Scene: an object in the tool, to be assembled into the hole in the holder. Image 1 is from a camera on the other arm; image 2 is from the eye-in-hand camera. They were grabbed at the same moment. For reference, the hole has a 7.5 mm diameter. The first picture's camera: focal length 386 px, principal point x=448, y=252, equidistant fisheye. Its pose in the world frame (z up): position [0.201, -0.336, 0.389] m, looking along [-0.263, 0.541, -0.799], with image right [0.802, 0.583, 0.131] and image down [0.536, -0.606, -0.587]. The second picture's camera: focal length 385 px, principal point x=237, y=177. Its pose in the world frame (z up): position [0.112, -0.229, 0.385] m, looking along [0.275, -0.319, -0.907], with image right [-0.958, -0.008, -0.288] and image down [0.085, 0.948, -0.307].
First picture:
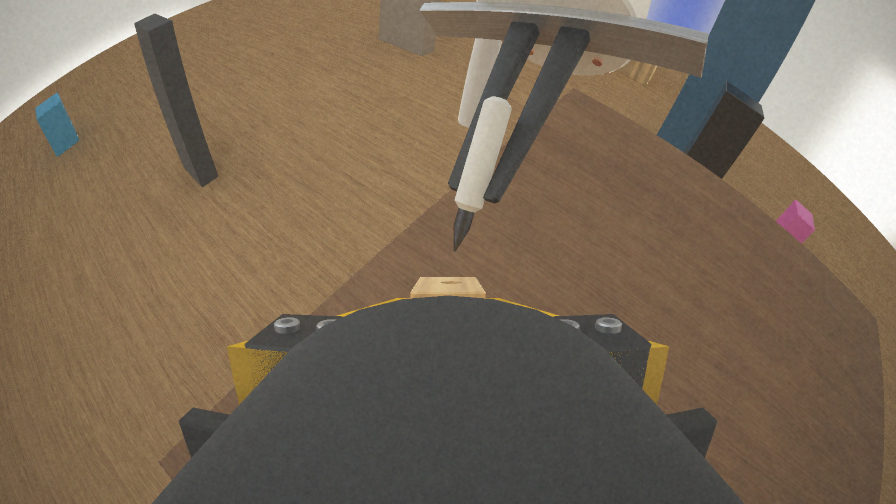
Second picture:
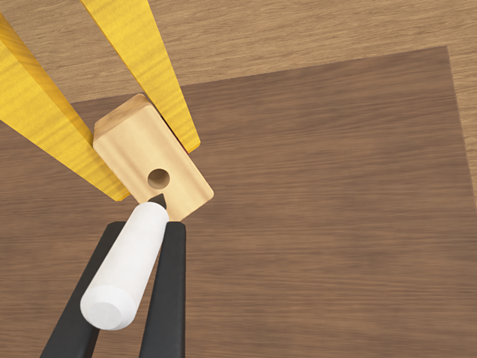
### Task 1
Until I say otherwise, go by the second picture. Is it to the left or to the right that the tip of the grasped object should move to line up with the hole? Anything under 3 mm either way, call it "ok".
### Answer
ok
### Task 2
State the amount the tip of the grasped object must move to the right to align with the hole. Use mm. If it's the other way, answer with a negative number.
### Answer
0.9
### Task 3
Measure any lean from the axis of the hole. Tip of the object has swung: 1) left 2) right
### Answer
2
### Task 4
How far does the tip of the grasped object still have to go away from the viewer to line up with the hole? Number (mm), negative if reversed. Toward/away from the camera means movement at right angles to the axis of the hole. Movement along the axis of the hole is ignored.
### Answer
-1.0
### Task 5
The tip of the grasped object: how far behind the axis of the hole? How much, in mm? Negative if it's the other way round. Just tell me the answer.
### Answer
1.0
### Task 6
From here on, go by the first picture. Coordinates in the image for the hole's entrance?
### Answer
x=451, y=282
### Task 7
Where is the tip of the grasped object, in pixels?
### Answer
x=454, y=251
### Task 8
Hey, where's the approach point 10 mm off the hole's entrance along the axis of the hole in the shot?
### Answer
x=451, y=254
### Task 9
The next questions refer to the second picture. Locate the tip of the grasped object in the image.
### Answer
x=162, y=194
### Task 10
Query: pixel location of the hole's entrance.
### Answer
x=158, y=179
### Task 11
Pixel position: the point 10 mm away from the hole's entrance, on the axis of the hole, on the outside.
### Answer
x=163, y=189
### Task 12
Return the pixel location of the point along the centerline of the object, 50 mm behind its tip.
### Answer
x=113, y=297
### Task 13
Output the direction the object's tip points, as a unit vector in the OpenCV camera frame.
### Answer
[0.00, -0.34, 0.94]
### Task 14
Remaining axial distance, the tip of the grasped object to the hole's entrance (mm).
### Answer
11.0 mm
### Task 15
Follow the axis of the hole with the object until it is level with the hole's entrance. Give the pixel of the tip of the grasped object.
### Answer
x=157, y=182
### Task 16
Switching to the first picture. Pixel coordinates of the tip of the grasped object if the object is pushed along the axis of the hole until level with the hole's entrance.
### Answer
x=454, y=282
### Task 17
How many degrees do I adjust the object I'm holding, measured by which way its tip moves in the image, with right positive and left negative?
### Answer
16°
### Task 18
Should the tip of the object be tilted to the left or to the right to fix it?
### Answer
The tip should be tilted to the right.
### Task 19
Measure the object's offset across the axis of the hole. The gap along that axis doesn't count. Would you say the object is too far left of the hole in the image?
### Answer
No
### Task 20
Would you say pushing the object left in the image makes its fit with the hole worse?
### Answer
No
